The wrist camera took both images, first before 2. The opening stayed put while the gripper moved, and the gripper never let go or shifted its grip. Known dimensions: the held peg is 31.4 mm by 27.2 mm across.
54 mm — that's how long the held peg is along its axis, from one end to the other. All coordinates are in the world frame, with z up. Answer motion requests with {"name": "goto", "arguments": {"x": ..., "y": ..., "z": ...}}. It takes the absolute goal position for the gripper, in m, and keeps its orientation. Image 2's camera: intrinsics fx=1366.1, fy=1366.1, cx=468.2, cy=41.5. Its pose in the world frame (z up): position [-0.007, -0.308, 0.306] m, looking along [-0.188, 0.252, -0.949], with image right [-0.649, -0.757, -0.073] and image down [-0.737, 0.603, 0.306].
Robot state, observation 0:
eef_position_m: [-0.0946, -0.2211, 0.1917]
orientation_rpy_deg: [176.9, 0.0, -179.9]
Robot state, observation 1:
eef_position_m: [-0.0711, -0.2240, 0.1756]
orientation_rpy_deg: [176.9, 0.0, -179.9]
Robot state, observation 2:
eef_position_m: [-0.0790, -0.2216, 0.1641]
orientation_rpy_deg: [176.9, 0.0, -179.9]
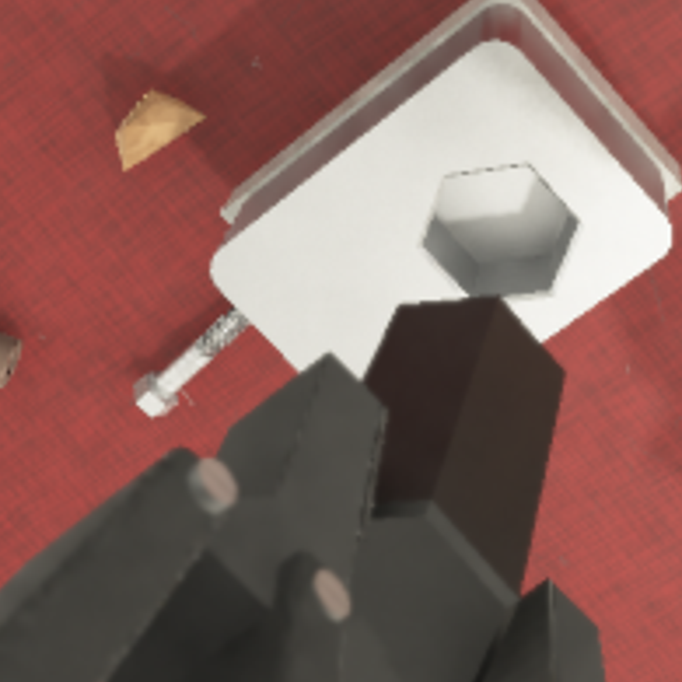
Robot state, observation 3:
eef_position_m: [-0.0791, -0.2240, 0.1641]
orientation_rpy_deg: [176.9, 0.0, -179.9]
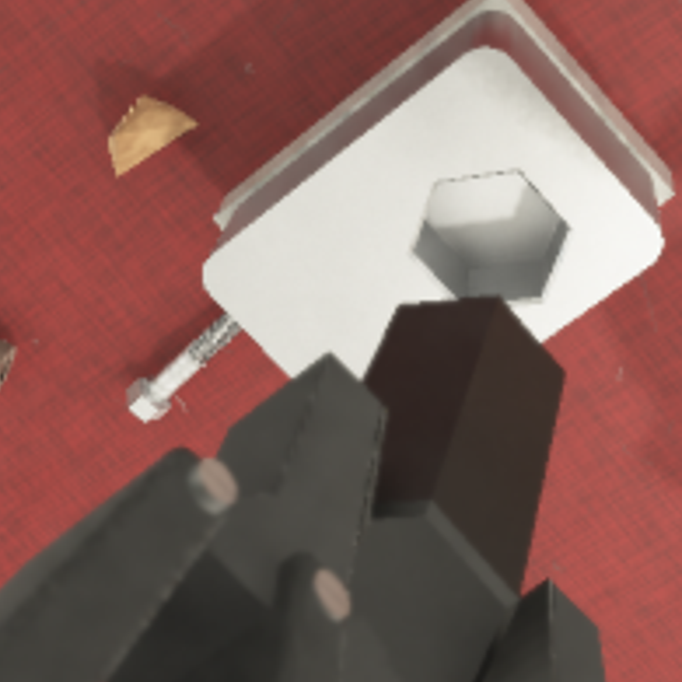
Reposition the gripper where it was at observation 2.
{"name": "goto", "arguments": {"x": -0.0790, "y": -0.2216, "z": 0.1641}}
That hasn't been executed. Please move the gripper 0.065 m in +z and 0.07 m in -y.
{"name": "goto", "arguments": {"x": -0.0791, "y": -0.2940, "z": 0.2291}}
